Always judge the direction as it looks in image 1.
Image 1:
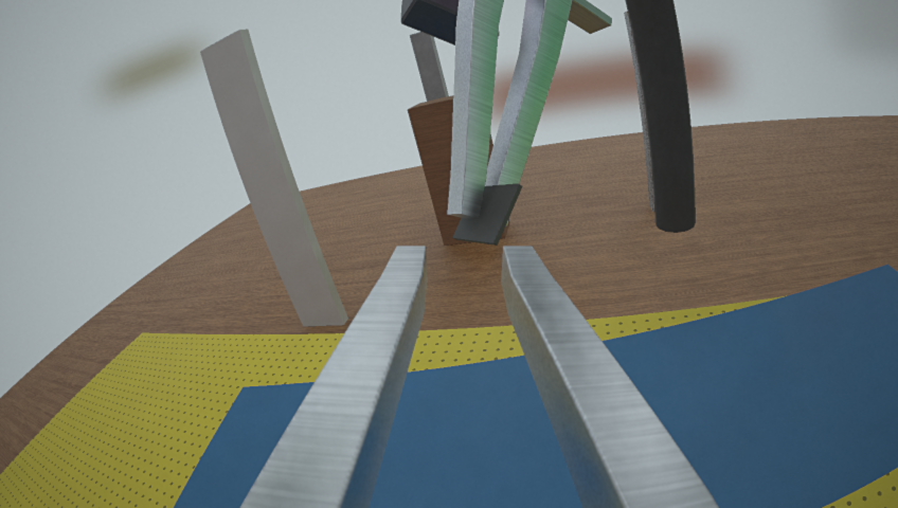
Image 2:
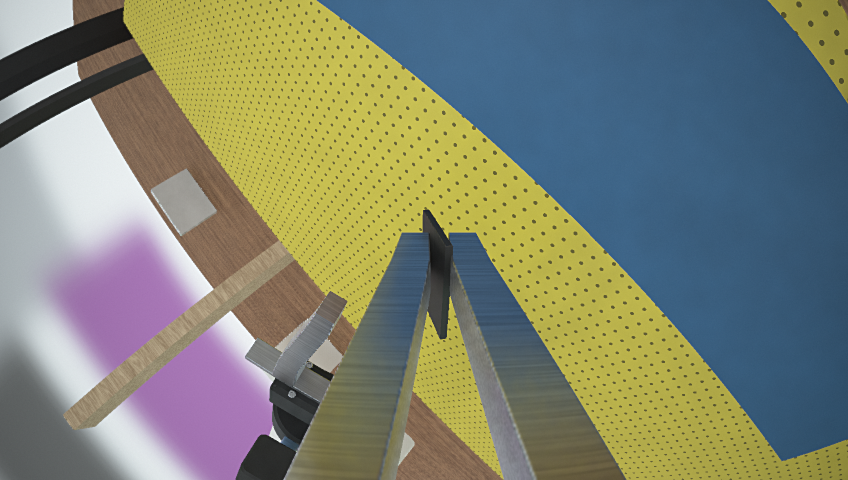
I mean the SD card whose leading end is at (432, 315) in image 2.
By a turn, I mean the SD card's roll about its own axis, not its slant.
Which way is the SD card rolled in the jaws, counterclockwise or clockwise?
Clockwise

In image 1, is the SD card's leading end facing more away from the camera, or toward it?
Toward

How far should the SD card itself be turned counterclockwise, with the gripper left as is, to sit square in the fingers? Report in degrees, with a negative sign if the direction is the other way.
+14
